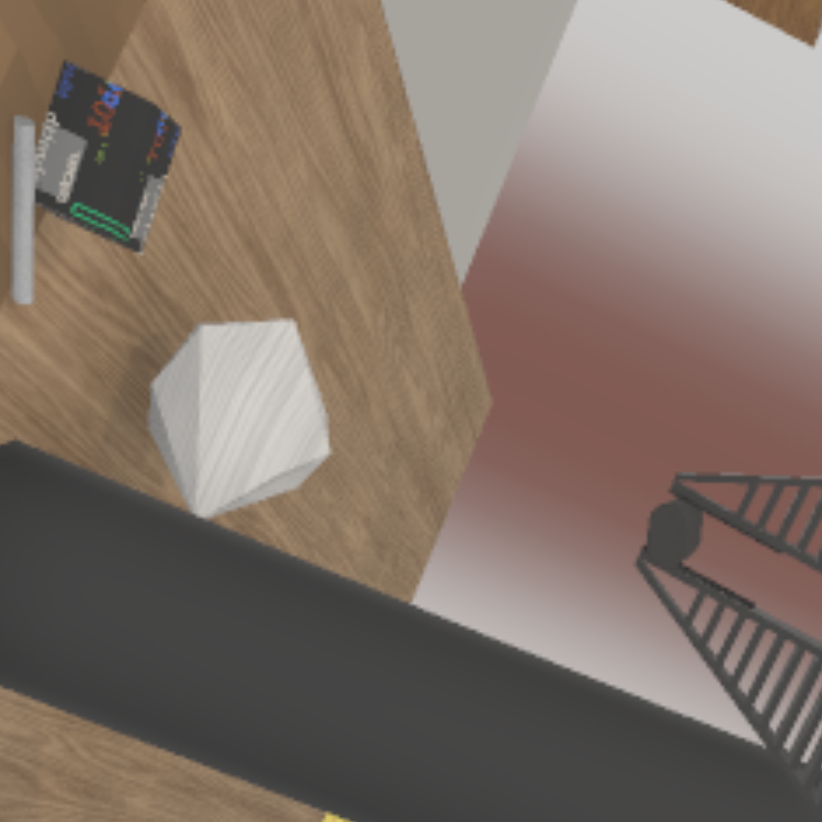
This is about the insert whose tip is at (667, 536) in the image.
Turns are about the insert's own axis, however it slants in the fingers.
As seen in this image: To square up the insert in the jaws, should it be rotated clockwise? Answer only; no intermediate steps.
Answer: Yes

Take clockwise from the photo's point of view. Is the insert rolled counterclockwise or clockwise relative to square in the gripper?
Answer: Counterclockwise

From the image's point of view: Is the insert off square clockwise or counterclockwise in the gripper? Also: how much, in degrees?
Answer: Counterclockwise, 19°

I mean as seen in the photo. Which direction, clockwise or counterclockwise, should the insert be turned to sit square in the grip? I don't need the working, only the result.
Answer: Clockwise
